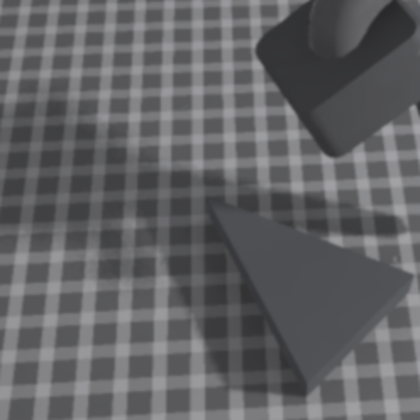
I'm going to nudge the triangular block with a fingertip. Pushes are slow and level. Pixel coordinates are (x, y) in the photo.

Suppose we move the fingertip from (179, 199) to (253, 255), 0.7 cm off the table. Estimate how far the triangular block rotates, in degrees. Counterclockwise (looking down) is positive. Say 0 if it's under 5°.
-16
